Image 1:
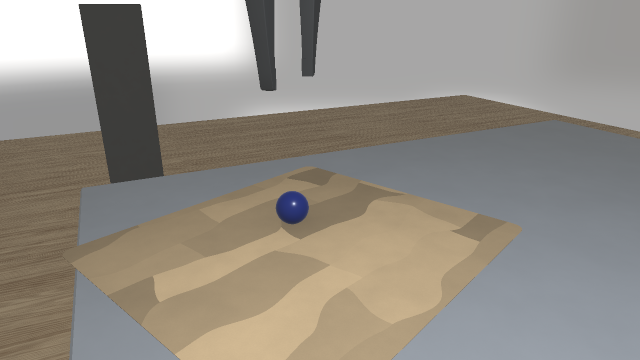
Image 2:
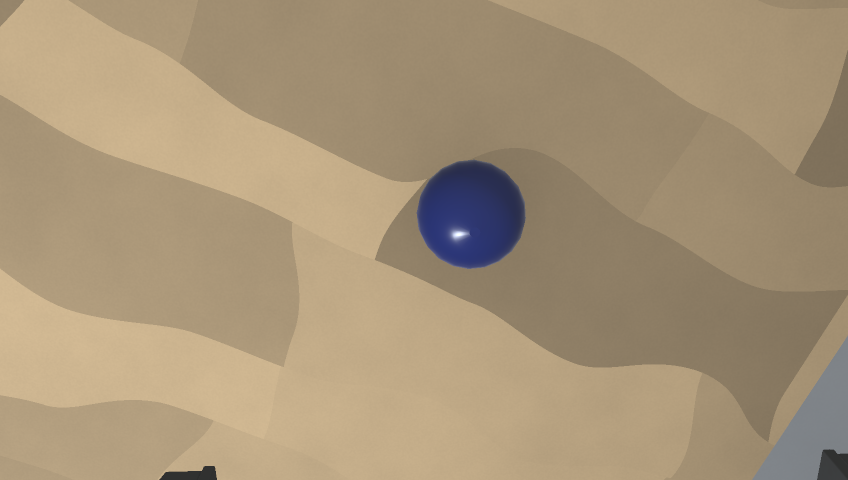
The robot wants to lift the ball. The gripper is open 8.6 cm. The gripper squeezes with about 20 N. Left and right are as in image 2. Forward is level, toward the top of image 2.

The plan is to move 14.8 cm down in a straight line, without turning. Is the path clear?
No.
